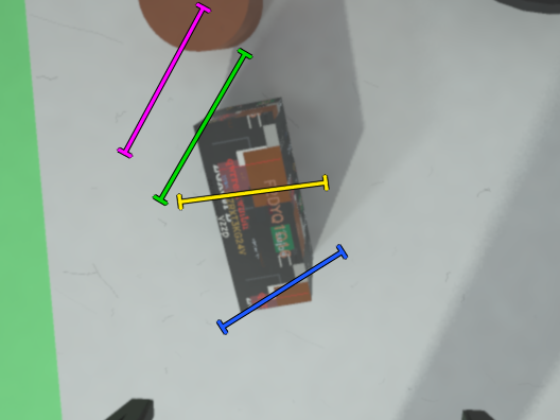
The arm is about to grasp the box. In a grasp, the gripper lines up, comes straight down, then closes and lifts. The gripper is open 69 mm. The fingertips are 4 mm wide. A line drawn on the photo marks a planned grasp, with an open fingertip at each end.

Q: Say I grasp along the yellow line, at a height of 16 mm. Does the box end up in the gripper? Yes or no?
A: Yes
